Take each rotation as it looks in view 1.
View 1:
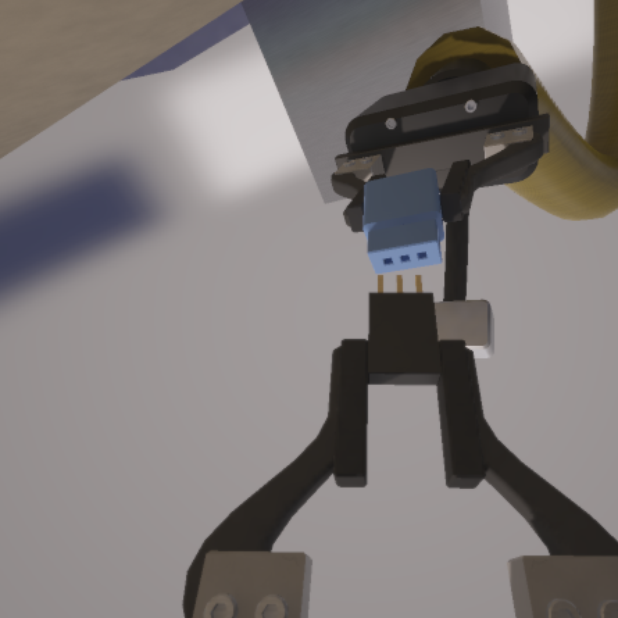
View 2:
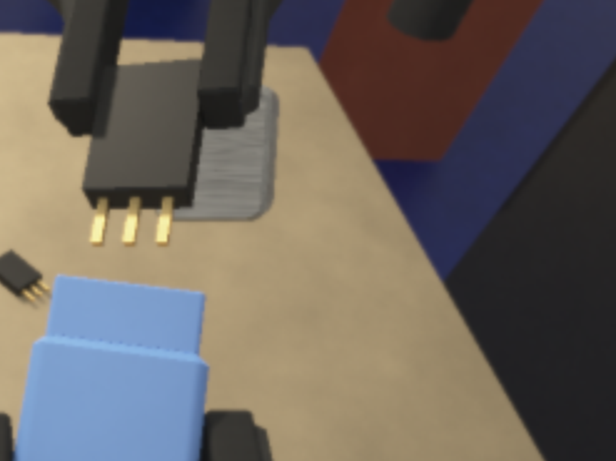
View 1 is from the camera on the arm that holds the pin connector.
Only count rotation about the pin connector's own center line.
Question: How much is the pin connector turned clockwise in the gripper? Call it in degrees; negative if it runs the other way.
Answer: 0
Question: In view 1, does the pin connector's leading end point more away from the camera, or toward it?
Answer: away
